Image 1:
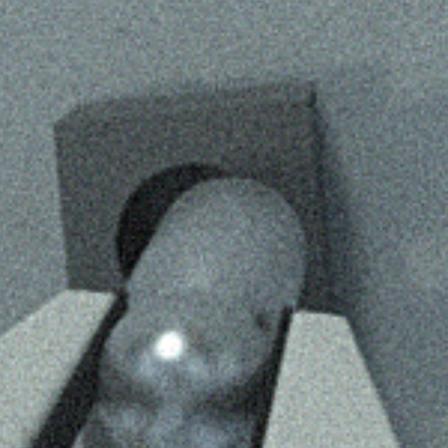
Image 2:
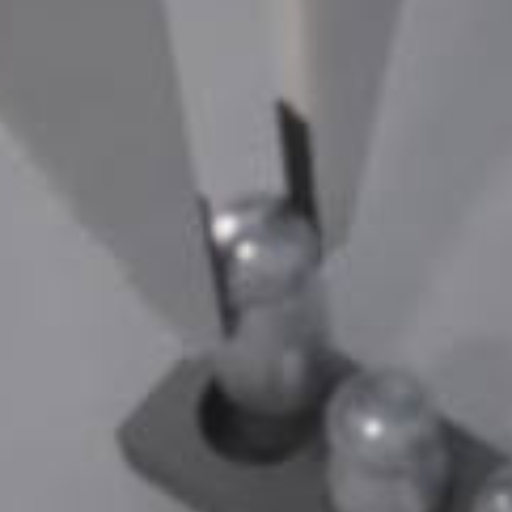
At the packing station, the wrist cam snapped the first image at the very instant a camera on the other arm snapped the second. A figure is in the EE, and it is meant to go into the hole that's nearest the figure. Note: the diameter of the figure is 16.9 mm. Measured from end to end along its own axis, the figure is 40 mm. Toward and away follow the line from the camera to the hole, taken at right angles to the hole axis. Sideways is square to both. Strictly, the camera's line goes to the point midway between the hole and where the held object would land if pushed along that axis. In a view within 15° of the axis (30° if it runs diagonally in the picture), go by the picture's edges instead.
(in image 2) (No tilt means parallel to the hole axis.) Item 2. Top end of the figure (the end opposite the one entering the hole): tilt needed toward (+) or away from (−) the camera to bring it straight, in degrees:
-2°
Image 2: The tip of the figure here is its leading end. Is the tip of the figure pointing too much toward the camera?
No
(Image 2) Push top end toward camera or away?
away
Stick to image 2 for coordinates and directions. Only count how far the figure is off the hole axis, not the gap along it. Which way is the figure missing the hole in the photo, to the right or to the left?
It's missing it to the right.
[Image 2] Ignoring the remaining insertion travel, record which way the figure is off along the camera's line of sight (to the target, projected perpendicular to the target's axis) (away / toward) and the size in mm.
Away, 3.6 mm
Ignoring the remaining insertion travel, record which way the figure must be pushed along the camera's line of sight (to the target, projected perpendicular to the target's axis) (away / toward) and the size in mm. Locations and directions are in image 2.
Toward, 3.6 mm
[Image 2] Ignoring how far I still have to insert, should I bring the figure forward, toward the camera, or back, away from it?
I should bring it forward.
